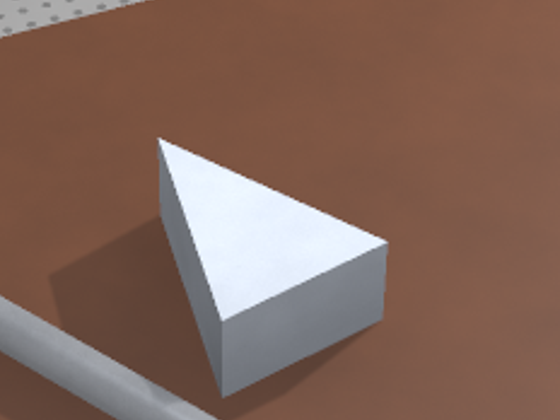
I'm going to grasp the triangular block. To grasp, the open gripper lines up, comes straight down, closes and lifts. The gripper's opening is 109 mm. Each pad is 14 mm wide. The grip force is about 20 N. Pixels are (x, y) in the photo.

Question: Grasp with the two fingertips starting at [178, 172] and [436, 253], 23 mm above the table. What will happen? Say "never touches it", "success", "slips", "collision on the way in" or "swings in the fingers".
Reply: collision on the way in
